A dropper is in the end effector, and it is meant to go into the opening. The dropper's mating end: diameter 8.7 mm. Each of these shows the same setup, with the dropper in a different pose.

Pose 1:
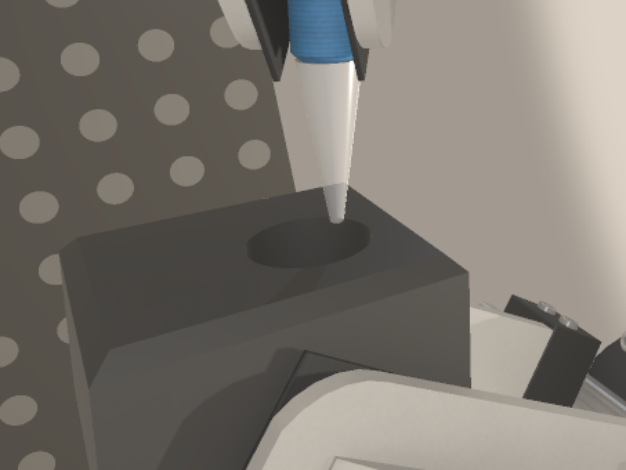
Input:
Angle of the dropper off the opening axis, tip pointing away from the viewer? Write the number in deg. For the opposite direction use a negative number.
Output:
0.0
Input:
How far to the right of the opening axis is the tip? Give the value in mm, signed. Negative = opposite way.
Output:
3.7
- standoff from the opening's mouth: 2.4 mm

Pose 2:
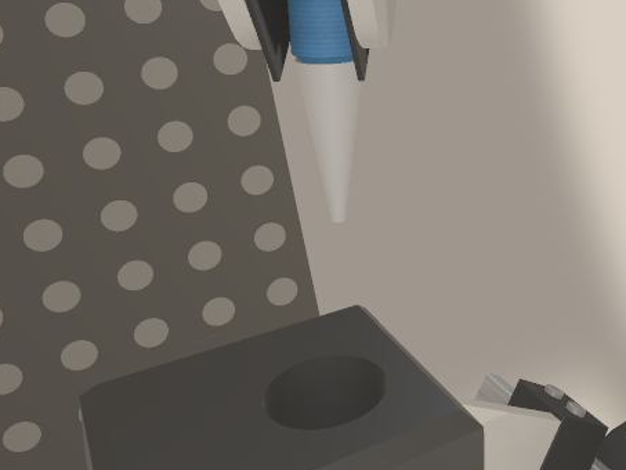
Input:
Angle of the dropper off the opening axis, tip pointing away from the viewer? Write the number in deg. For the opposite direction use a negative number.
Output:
0.3
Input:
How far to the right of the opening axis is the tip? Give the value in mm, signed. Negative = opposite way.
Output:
2.7
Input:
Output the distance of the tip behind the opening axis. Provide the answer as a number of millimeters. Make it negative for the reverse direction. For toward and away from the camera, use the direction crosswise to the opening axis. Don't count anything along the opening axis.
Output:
2.4
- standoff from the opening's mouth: 23.1 mm
